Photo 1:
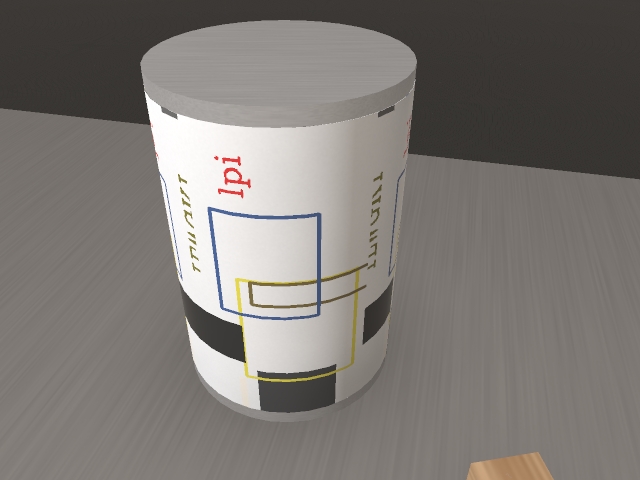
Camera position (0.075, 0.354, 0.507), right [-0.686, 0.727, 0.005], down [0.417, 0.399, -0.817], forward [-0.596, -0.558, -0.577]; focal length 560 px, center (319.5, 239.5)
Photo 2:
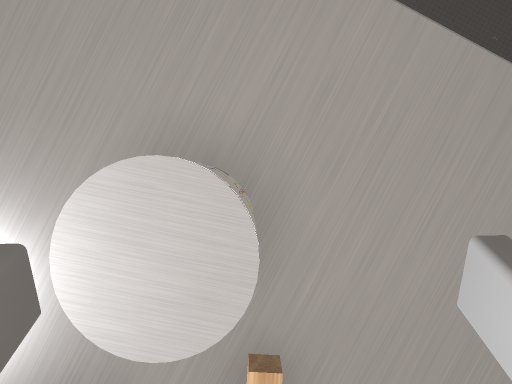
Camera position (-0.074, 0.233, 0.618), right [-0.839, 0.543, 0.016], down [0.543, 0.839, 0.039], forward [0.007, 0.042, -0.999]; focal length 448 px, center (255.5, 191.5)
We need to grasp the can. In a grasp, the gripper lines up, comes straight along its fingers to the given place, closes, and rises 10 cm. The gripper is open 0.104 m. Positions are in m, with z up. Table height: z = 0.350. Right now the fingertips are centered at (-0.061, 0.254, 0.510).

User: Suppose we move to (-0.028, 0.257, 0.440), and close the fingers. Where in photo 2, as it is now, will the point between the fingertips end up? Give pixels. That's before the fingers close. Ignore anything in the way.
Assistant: (183, 286)

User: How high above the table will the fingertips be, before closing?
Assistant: 0.090 m

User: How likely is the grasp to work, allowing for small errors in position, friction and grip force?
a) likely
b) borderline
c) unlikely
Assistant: a

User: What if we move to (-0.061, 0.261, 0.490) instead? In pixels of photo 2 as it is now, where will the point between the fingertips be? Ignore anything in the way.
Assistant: (261, 279)

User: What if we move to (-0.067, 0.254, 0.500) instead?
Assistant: (270, 255)
